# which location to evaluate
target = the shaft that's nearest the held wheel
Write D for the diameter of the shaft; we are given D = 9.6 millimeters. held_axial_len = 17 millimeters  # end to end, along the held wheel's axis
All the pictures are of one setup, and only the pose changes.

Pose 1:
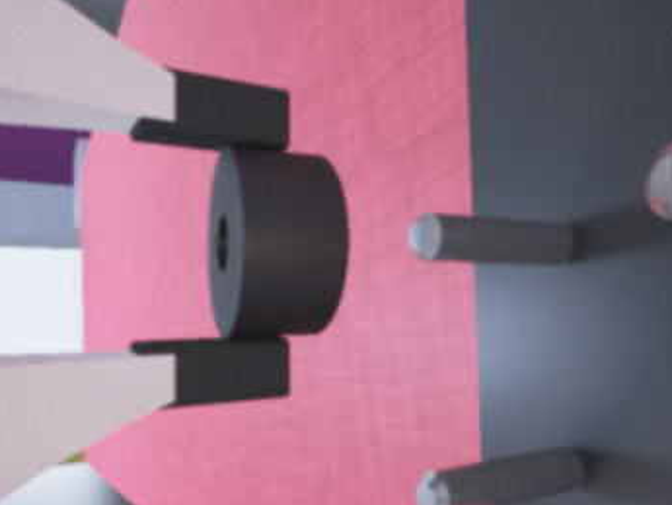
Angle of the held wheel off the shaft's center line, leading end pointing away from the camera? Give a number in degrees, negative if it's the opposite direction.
-7.0
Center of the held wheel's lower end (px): (316, 246)
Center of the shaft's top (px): (417, 236)
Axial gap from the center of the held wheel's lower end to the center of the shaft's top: 18.8 mm

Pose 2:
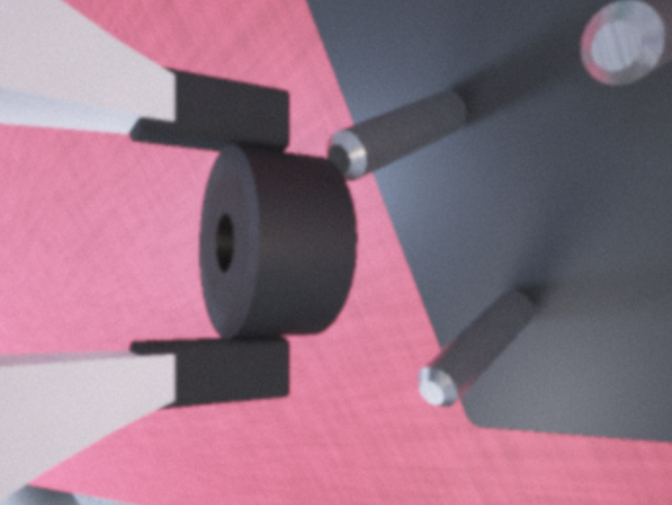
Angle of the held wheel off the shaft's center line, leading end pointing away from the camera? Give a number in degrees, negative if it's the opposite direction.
-12.3
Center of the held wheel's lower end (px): (314, 246)
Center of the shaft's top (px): (338, 159)
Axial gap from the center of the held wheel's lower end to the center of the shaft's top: 8.6 mm

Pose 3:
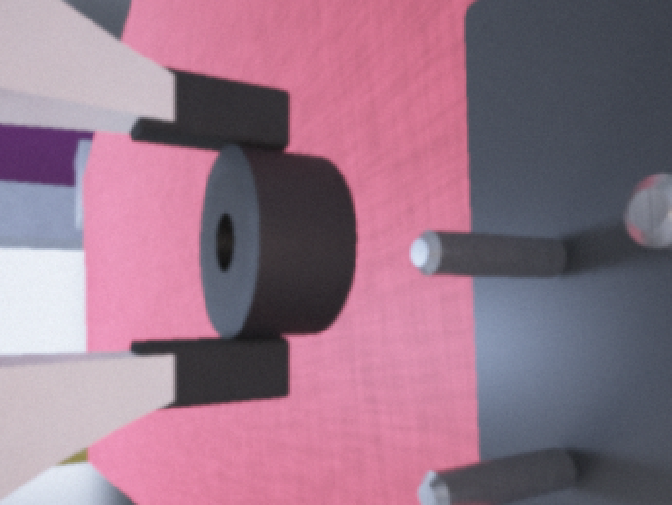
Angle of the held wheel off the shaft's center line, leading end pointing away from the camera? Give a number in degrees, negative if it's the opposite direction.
0.0
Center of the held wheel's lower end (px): (314, 246)
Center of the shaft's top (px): (418, 252)
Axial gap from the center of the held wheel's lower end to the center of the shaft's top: 23.8 mm

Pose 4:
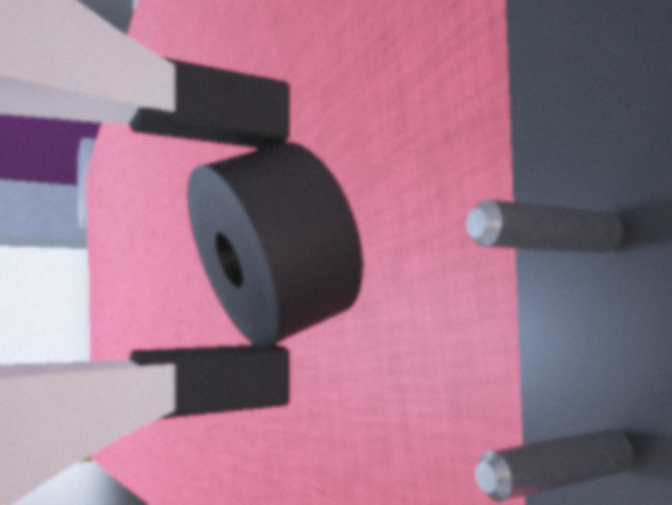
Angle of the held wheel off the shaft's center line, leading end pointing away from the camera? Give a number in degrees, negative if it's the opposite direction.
+3.4
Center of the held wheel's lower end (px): (312, 229)
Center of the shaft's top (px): (476, 222)
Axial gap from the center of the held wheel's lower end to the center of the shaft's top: 31.1 mm

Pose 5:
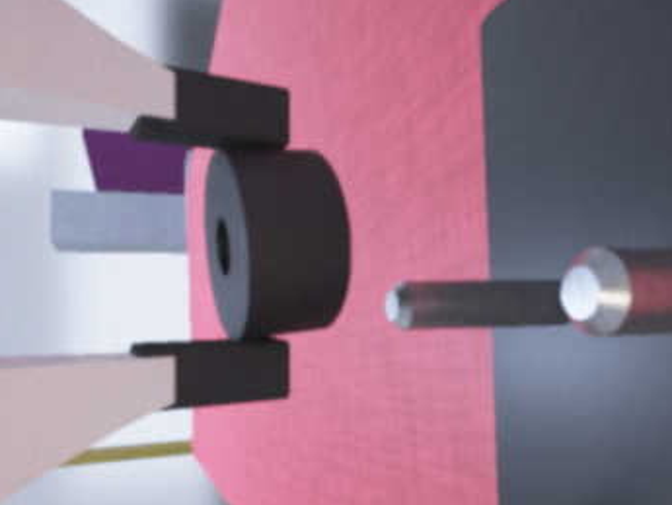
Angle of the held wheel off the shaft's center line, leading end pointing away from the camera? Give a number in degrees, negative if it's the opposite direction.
+4.9
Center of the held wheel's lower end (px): (316, 240)
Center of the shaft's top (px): (391, 305)
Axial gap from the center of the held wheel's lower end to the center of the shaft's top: 13.9 mm
